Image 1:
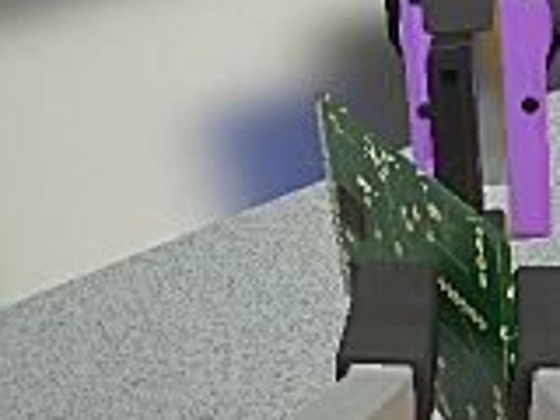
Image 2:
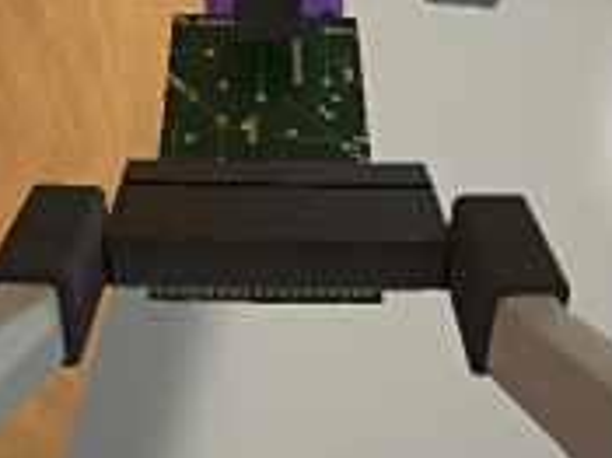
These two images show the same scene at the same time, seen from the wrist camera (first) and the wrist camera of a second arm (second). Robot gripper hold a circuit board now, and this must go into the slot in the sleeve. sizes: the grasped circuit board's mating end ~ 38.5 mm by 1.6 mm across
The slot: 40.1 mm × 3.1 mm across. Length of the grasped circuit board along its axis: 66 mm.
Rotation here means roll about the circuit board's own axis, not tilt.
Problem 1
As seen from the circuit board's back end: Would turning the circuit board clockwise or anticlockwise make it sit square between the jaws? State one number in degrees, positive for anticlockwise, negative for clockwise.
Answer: -7
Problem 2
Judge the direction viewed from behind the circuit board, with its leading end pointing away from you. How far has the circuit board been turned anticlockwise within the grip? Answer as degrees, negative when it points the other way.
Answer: 7
